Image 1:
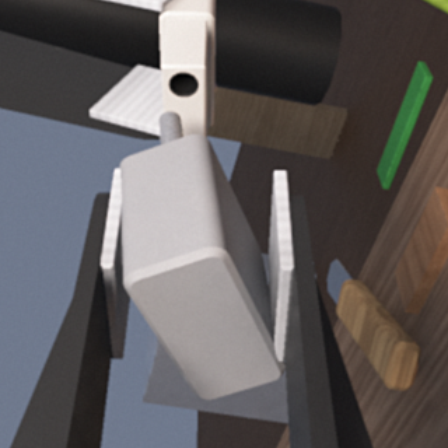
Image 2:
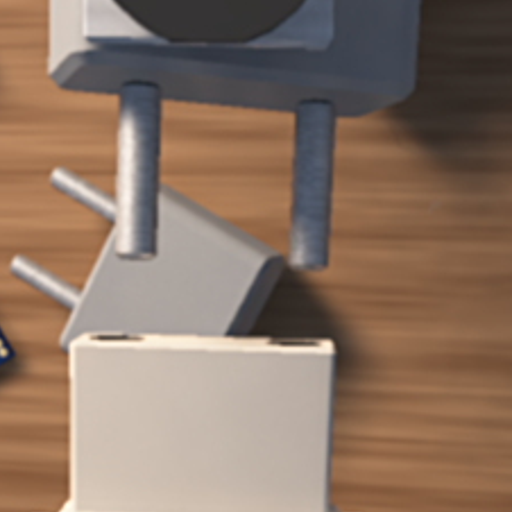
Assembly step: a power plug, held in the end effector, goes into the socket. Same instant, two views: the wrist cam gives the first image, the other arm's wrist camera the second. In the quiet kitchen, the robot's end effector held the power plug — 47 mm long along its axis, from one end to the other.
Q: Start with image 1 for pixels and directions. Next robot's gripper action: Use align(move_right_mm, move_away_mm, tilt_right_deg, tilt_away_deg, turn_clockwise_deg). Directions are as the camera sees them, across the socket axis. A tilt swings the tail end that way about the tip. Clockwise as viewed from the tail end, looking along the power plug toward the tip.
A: align(-0.9, -1.7, -7, 0, 20)
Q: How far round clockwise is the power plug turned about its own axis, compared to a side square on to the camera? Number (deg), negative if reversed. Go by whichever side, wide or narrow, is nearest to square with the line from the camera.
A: -15
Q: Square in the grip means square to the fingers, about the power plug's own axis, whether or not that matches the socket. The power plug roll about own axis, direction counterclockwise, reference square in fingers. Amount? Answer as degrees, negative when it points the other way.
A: 20
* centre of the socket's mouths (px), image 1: (184, 123)
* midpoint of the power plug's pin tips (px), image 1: (186, 153)
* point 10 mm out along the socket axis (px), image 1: (182, 153)
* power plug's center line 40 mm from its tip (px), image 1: (206, 302)
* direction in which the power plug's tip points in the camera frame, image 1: [-0.10, -0.66, 0.74]
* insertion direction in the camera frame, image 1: [0.01, -0.65, 0.76]
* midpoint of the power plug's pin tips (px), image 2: (223, 264)
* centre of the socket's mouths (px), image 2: (205, 341)
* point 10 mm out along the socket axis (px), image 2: (207, 244)
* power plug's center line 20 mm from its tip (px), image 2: (231, 65)
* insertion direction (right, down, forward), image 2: [-0.03, 0.96, 0.29]
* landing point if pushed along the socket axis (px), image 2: (221, 340)
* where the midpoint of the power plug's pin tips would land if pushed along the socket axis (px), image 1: (188, 129)
